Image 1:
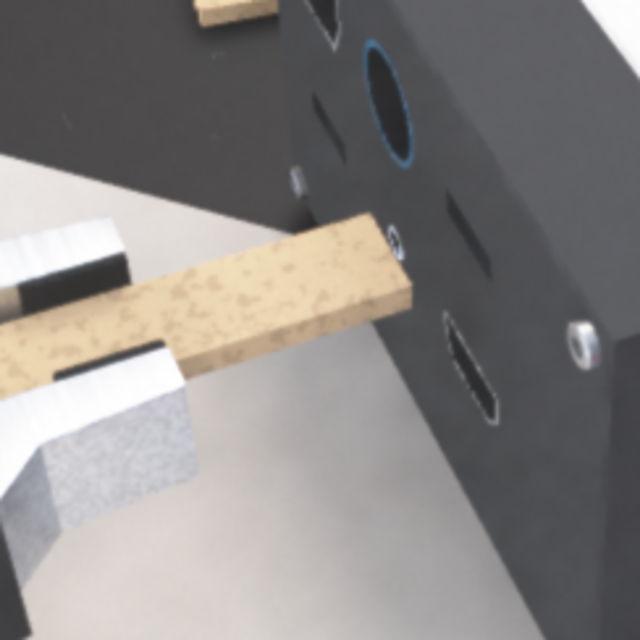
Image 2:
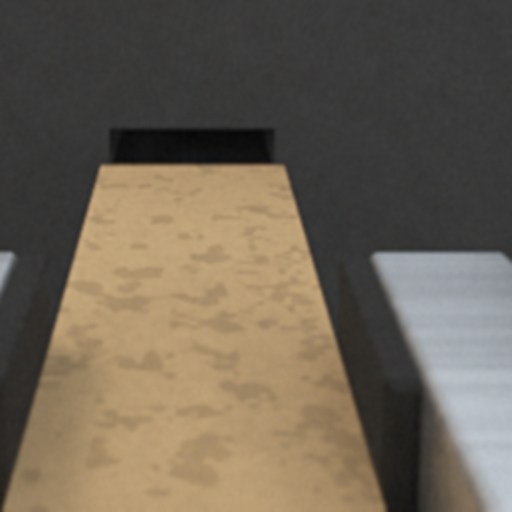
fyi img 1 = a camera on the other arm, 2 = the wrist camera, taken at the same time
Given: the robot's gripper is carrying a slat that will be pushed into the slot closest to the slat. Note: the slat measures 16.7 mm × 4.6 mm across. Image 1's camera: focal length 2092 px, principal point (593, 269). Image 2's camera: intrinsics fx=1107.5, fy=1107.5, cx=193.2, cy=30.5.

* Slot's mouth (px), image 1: (468, 235)
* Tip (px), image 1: (391, 259)
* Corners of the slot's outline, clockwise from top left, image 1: (446, 187), (491, 260), (491, 283), (446, 211)
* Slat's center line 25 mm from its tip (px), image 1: (232, 309)
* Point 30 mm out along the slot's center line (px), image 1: (280, 293)
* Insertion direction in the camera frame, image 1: [0.90, -0.29, 0.32]
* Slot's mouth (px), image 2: (191, 151)
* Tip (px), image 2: (192, 189)
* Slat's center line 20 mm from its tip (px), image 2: (192, 270)
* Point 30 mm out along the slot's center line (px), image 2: (191, 257)
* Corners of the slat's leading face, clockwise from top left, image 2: (101, 164), (283, 164), (282, 212), (102, 213)
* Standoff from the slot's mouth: 0.0125 m
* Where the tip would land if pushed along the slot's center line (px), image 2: (192, 152)
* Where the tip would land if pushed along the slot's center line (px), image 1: (468, 235)
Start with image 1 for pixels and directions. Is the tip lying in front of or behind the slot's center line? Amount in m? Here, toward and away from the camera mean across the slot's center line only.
0.0000 m
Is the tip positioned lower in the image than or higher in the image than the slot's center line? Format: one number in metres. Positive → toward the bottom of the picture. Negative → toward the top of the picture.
0.0001
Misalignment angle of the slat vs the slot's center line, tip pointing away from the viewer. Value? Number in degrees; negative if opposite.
0
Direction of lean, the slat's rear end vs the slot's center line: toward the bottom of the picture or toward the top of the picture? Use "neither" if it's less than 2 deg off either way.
neither
